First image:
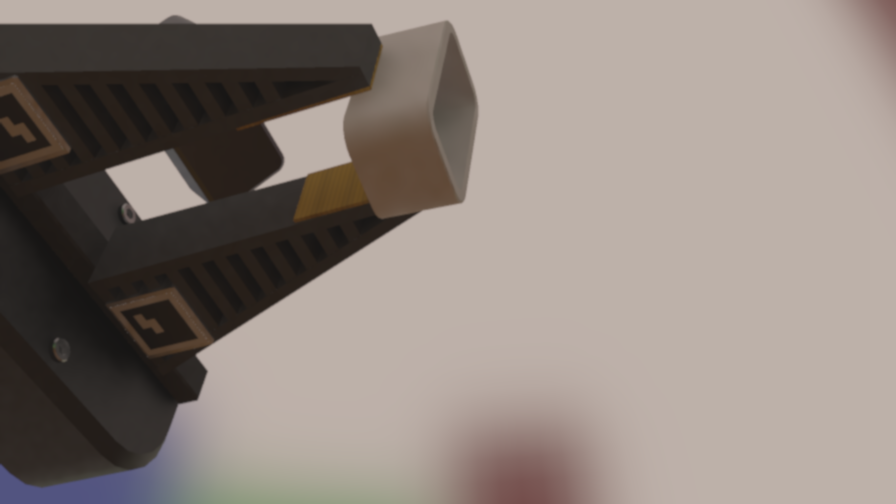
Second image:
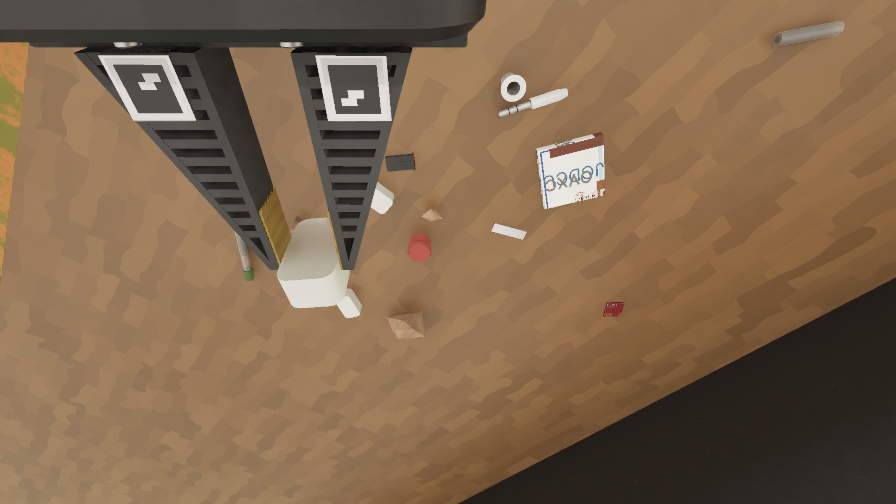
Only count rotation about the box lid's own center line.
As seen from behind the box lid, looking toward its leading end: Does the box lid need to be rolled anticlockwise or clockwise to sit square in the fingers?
clockwise

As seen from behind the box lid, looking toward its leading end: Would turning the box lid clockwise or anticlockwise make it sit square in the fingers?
clockwise

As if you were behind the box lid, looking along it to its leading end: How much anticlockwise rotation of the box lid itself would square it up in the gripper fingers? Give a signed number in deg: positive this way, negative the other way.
-2.0

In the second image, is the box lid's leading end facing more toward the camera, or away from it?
away
